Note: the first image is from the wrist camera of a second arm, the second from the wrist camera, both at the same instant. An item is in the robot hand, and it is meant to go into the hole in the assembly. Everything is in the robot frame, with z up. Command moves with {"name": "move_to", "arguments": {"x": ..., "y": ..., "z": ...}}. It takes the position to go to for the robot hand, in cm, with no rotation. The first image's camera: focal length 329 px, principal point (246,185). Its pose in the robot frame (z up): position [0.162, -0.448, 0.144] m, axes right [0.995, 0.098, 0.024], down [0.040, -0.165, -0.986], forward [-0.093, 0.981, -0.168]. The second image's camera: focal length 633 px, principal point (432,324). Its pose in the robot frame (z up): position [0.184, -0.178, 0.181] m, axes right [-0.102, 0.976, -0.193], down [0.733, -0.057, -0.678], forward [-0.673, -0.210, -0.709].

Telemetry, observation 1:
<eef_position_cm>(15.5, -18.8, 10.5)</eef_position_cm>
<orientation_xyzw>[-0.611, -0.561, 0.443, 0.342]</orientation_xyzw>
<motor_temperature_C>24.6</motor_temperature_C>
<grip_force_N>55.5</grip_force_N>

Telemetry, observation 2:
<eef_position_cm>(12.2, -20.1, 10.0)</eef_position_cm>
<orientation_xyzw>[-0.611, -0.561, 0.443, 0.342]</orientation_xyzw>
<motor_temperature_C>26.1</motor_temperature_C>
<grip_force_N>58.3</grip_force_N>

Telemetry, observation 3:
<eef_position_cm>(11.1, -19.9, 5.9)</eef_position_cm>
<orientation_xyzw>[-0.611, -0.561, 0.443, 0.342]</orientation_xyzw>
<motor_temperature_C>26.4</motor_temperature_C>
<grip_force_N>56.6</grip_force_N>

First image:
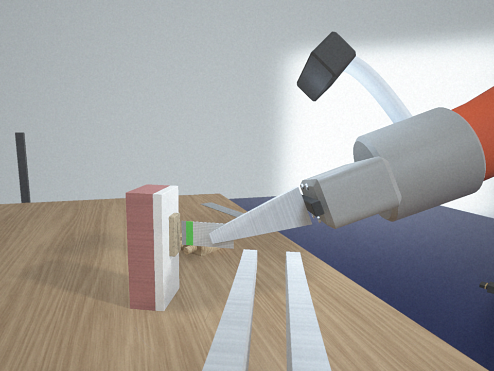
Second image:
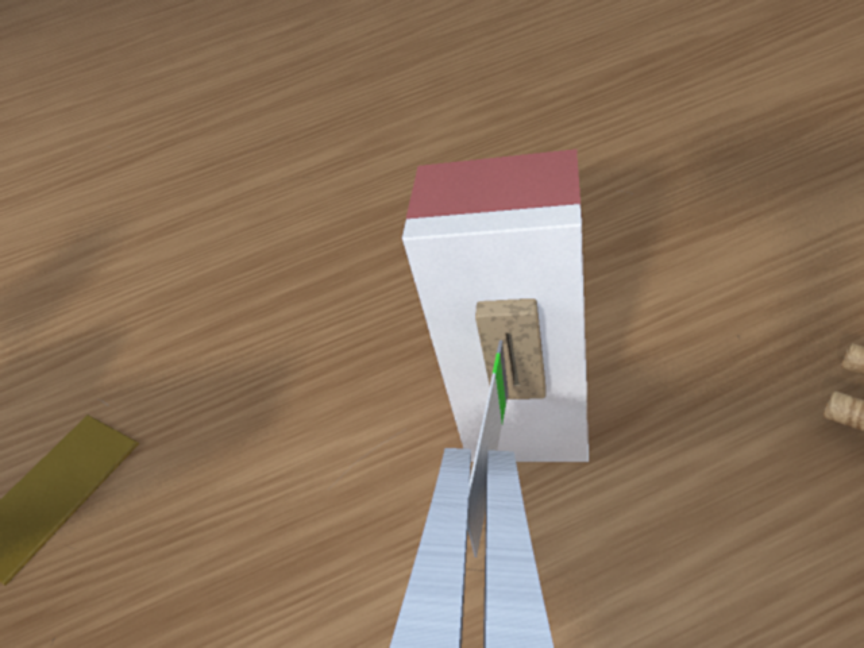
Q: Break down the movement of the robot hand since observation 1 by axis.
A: (-4.4, -1.1, -4.6)

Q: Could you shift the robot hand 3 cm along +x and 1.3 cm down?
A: {"name": "move_to", "arguments": {"x": 14.1, "y": -19.9, "z": 4.6}}
